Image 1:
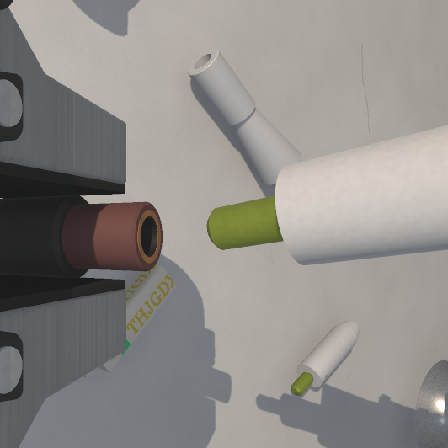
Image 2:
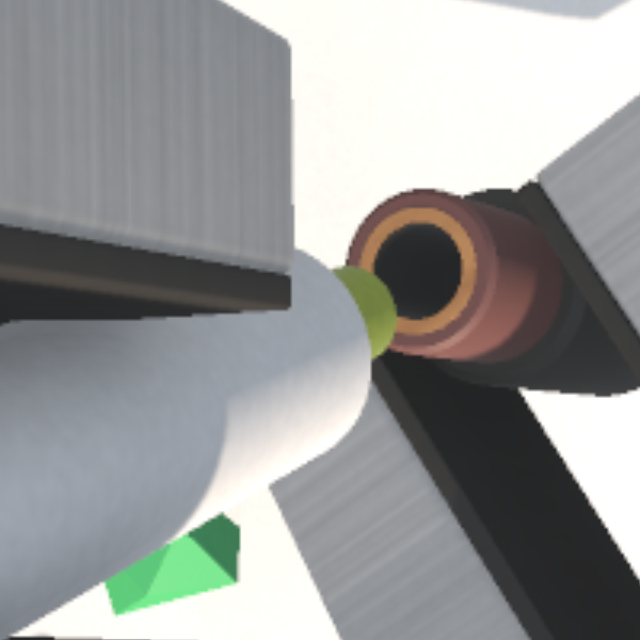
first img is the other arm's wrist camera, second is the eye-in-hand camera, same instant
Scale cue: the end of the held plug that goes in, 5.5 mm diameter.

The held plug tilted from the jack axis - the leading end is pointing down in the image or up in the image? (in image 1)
down
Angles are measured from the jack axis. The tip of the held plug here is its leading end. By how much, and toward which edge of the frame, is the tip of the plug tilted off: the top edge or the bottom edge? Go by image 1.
9° toward the bottom edge
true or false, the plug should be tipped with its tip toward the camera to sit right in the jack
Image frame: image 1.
true
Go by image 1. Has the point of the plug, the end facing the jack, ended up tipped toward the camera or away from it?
Away from it
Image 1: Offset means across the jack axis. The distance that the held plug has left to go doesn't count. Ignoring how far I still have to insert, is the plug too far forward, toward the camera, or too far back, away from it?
It's too far forward.
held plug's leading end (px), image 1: (214,229)
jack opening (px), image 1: (149,236)
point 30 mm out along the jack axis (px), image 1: (384,236)
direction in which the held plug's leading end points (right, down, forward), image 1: [-0.72, 0.15, 0.68]
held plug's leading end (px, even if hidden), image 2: (357,311)
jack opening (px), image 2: (417,271)
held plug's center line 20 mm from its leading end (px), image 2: (181,393)
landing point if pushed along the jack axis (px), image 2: (433,323)
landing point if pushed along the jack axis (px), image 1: (139,230)
